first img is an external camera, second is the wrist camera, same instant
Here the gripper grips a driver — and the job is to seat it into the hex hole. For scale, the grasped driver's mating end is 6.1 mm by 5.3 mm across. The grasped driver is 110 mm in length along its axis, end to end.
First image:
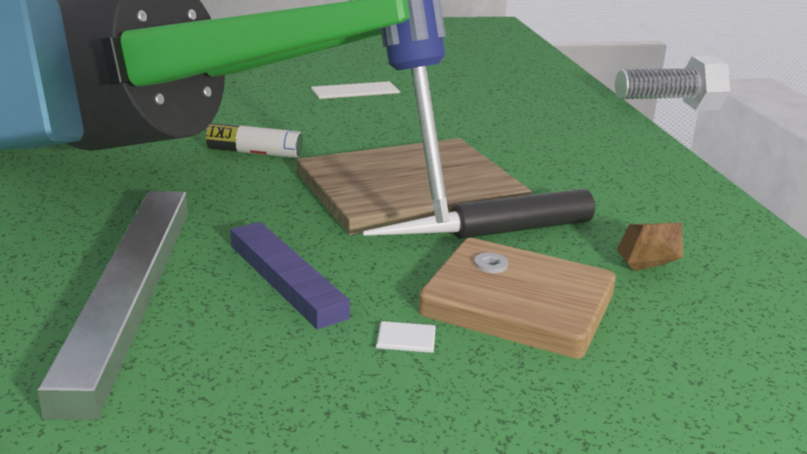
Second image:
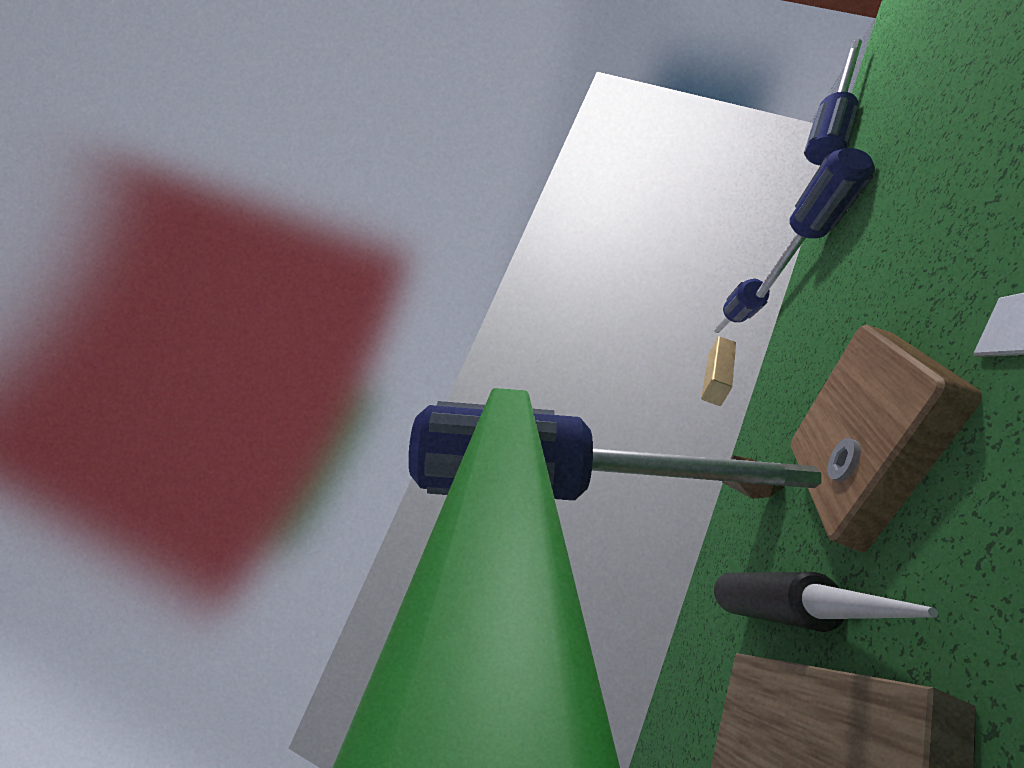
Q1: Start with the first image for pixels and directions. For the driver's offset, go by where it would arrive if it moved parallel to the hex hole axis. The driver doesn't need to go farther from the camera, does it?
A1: No, it doesn't.
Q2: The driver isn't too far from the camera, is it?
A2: Yes, it is.
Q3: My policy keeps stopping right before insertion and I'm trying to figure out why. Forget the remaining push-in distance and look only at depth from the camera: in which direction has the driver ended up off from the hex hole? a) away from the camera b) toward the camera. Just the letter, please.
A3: a
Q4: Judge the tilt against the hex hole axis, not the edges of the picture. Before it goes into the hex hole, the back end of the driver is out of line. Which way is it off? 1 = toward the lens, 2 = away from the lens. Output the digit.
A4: 2
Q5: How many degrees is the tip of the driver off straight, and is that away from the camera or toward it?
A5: 15°, toward the camera
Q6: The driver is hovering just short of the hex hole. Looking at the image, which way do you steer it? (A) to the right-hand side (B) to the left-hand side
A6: A
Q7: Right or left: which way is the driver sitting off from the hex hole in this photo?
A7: left
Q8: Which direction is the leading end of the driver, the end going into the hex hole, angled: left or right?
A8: right
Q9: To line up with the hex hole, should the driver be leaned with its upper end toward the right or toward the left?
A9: Its upper end should be leaned toward the right.
